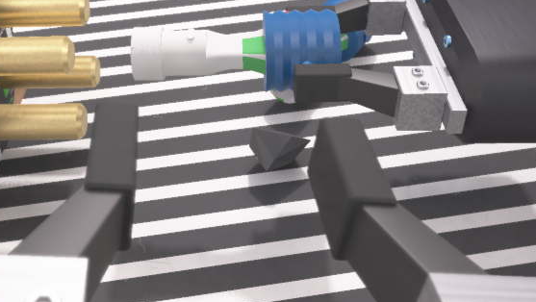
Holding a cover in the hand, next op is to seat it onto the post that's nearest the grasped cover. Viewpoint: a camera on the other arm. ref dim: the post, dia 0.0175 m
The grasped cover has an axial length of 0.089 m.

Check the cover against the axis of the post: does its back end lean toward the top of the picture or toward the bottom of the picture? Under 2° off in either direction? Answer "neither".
neither
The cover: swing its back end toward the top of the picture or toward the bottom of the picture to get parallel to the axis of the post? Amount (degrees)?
0°
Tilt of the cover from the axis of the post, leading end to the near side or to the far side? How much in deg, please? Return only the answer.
0°
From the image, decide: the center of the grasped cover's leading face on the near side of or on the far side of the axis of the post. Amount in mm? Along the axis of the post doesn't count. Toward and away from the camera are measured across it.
0.0 mm
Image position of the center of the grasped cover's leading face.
[134, 53]
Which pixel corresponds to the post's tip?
[71, 55]
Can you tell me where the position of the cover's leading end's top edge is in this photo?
[134, 27]
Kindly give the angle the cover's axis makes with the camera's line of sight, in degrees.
81°
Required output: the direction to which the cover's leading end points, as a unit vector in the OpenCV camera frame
[-1.00, 0.02, 0.07]
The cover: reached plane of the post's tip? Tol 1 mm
No
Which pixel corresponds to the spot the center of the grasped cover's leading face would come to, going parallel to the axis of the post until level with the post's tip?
[71, 55]
